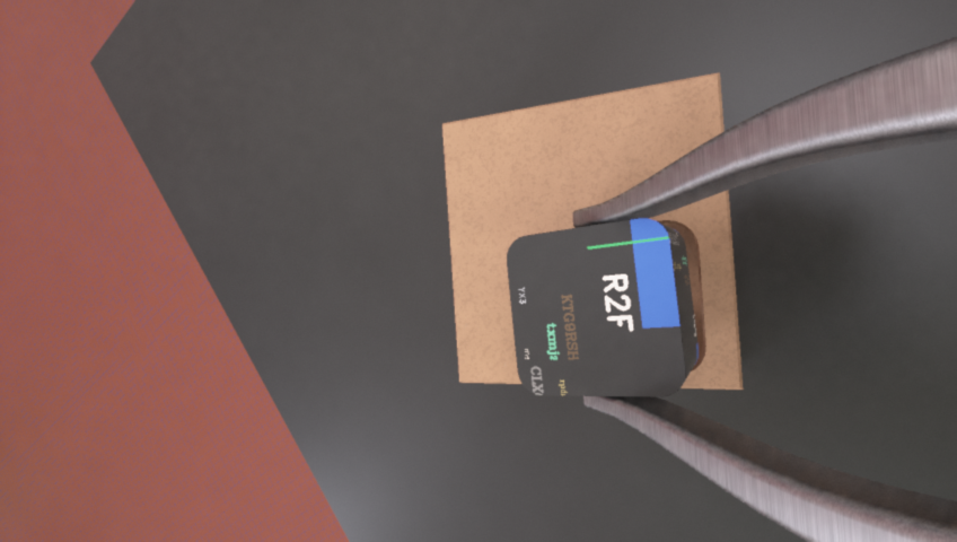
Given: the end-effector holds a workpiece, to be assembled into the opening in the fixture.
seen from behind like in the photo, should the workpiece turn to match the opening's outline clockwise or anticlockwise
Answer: clockwise

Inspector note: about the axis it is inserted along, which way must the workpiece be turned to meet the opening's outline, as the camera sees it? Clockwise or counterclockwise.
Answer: clockwise

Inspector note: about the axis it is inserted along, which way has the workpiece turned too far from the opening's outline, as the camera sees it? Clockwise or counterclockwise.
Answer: counterclockwise

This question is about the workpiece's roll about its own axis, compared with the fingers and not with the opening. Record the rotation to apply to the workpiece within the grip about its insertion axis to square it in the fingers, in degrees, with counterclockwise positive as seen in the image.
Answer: -3°

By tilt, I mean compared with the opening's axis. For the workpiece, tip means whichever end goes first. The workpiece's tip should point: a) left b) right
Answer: a

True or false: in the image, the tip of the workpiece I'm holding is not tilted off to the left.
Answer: True
